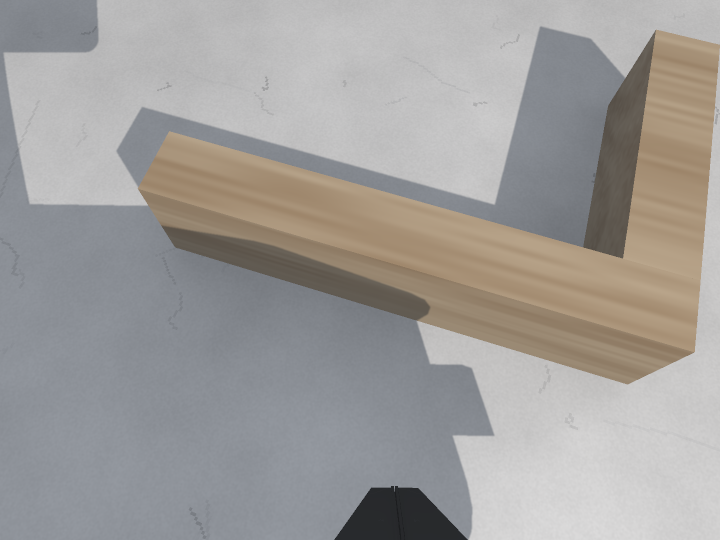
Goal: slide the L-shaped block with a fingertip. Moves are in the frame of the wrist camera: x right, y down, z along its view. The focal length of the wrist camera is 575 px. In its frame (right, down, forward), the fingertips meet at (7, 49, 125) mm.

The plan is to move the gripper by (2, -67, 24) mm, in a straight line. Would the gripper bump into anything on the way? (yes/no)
yes

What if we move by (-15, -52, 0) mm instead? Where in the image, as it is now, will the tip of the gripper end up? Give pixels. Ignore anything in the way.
(324, 256)
